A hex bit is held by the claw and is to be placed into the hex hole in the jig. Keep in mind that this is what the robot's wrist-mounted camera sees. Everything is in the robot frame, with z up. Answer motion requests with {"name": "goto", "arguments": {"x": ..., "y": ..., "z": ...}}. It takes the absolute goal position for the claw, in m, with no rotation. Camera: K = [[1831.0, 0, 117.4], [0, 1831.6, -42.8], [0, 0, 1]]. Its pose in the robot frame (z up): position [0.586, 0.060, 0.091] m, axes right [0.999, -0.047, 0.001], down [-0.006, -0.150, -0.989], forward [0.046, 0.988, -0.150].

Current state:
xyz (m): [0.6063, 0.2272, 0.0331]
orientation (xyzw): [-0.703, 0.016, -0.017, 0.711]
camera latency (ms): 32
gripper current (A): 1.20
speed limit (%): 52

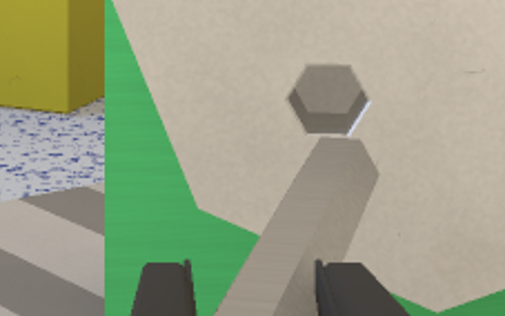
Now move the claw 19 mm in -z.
{"name": "goto", "arguments": {"x": 0.6063, "y": 0.2272, "z": 0.0141}}
